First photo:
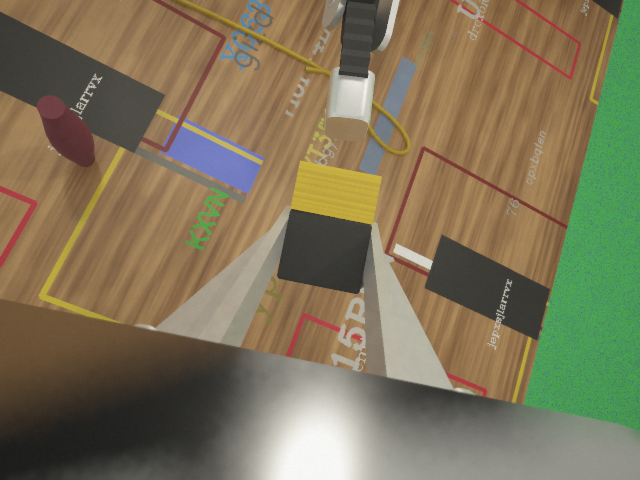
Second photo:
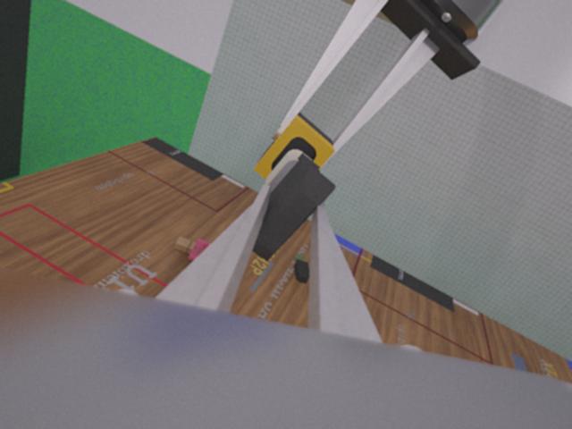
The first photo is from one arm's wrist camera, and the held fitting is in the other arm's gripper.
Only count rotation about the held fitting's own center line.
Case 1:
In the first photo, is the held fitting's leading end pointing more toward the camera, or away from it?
toward
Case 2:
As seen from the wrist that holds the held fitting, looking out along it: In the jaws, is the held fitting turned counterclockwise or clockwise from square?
clockwise
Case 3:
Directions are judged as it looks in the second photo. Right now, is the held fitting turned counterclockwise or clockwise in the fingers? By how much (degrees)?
clockwise, 29°
